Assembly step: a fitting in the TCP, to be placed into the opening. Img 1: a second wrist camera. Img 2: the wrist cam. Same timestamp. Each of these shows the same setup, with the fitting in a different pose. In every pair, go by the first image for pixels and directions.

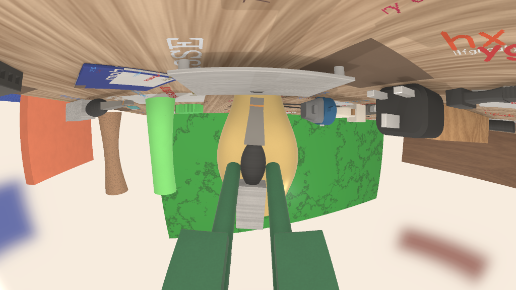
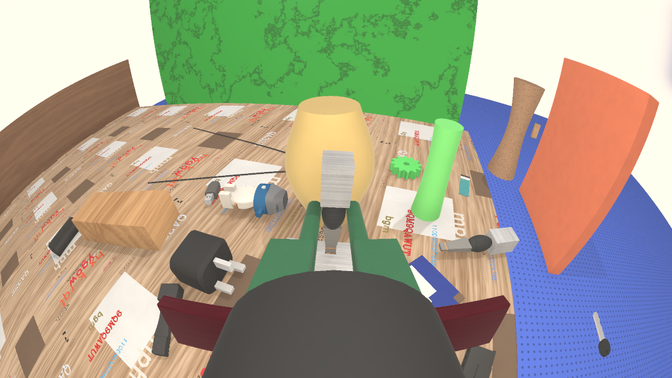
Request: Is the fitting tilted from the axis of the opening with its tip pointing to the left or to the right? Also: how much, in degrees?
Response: 4° right
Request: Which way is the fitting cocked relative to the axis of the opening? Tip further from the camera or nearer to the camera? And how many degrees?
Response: 1° further
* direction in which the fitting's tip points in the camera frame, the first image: [0.06, -0.99, -0.12]
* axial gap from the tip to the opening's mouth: 4.2 mm

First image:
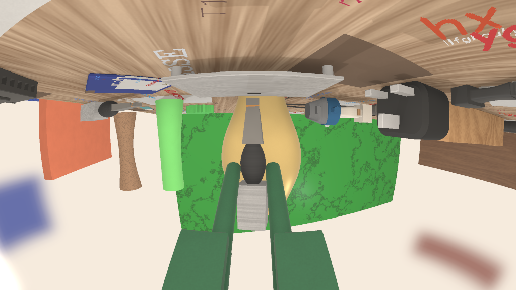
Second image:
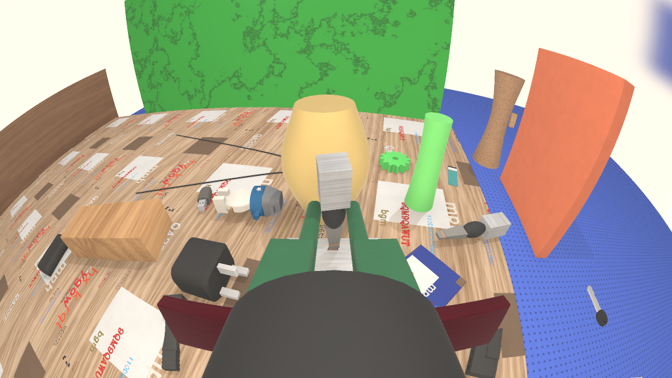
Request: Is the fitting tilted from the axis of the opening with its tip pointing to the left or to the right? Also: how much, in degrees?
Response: 0°
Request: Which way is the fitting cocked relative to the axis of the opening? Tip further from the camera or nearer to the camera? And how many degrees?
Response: 6° further
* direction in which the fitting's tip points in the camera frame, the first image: [0.00, -1.00, -0.03]
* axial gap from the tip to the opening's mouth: 3.5 mm

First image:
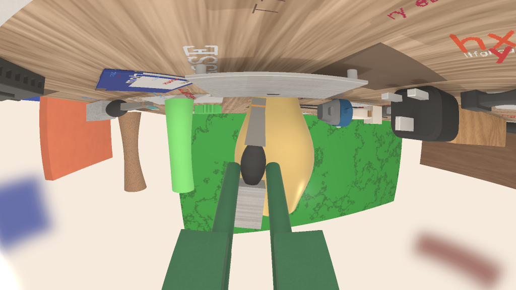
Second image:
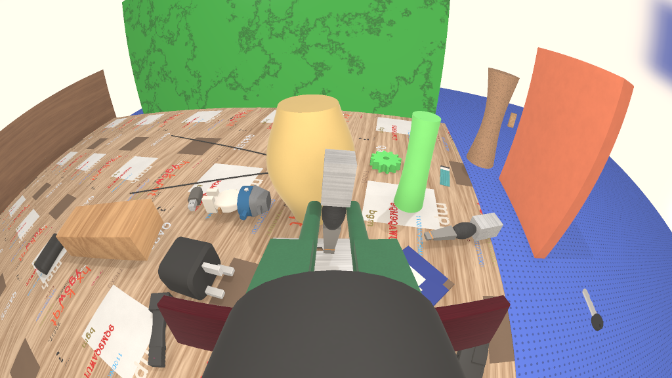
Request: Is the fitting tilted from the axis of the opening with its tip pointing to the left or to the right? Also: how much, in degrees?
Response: 5° right
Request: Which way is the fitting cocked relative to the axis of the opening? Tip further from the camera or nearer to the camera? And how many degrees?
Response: 1° nearer
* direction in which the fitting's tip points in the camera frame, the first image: [0.09, -0.98, -0.16]
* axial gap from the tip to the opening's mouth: 3.3 mm
